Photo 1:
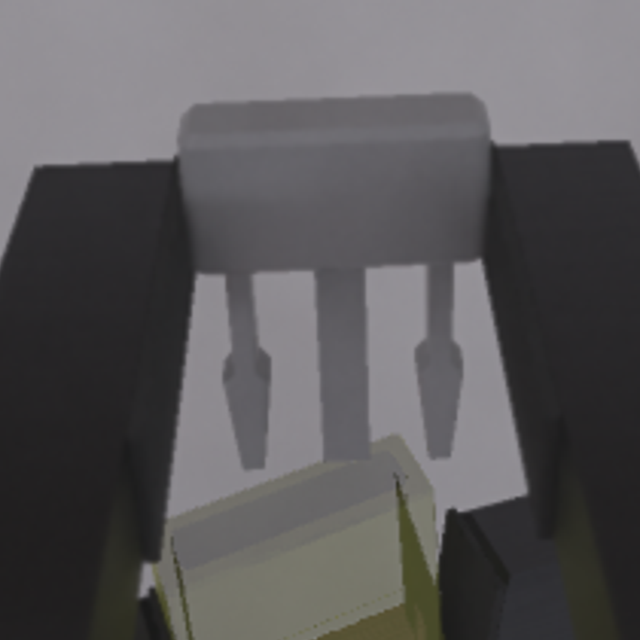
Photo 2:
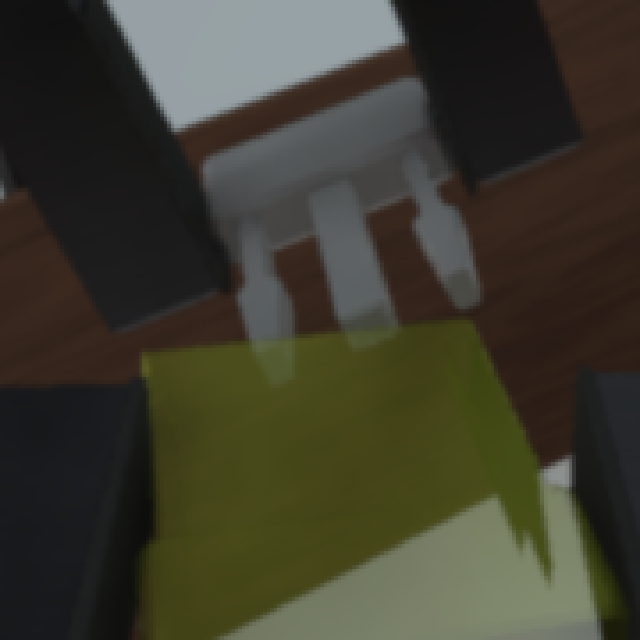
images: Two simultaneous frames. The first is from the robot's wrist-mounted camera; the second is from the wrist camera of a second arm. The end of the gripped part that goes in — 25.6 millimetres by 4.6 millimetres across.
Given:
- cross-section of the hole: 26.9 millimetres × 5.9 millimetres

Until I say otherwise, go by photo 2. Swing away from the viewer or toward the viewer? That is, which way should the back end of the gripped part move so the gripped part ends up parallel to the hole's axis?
Away
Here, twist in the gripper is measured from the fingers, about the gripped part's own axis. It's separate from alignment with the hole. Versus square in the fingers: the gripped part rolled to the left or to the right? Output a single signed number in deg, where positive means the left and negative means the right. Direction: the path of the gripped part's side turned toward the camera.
0
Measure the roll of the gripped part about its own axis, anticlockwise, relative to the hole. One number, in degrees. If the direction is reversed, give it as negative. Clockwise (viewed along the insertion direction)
-21
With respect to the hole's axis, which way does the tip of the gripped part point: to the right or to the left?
Left
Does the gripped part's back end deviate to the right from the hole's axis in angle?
Yes
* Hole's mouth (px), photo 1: (291, 507)
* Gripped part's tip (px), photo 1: (346, 448)
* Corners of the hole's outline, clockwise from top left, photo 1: (167, 532), (389, 448), (410, 483), (181, 572)
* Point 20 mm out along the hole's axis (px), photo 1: (274, 369)
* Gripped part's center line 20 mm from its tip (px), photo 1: (341, 307)
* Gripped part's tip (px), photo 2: (369, 327)
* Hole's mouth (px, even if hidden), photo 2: (311, 379)
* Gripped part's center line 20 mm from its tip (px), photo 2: (342, 230)
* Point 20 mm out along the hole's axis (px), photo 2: (285, 278)
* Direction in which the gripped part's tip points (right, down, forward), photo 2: [0.20, 0.46, -0.87]
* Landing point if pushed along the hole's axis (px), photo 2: (381, 362)
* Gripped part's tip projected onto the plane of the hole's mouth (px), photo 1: (350, 491)
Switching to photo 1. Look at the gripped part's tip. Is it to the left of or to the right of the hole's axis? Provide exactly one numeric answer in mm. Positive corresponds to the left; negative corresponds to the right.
-6.8
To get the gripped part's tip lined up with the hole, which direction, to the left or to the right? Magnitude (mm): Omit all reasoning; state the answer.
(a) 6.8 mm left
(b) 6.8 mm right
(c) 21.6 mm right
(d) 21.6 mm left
a
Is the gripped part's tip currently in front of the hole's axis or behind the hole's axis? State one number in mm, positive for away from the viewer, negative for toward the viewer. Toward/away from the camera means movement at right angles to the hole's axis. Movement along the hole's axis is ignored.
1.0
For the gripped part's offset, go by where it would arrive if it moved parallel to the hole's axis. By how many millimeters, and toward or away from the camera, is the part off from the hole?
1.0 mm away from the camera.
